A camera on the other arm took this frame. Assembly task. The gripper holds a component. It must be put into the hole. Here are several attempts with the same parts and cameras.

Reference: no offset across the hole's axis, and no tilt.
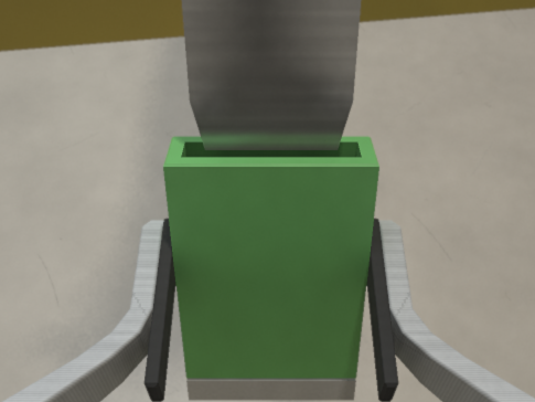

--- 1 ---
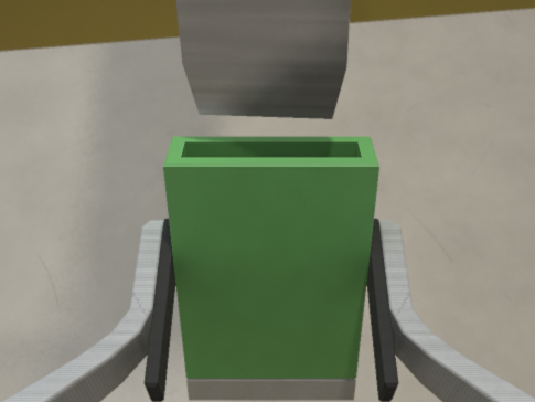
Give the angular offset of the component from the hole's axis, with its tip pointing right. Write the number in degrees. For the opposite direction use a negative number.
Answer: 1
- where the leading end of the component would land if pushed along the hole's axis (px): (265, 144)

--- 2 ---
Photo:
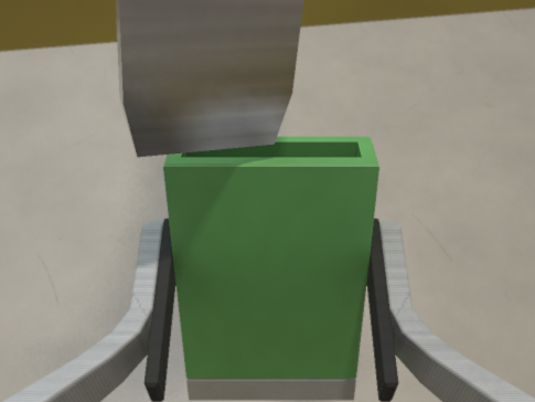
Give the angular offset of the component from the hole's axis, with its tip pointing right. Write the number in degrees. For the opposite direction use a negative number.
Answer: -6
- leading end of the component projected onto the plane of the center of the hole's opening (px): (208, 170)

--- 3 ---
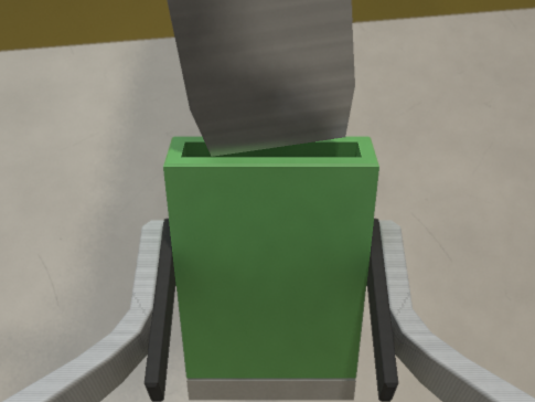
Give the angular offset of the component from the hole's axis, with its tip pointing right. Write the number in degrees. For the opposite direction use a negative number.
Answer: 7
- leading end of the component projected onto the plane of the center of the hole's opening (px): (278, 153)

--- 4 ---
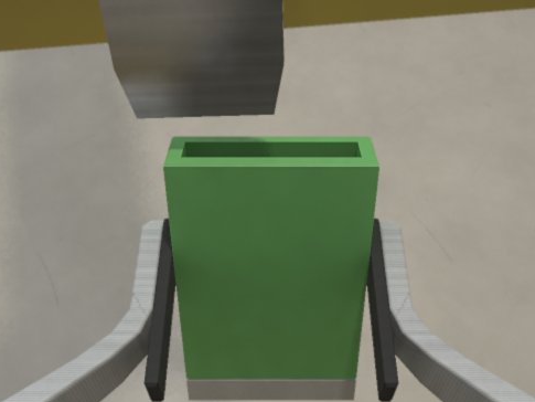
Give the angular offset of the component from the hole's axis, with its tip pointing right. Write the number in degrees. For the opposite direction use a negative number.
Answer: 3
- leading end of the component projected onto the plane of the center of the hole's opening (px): (207, 151)
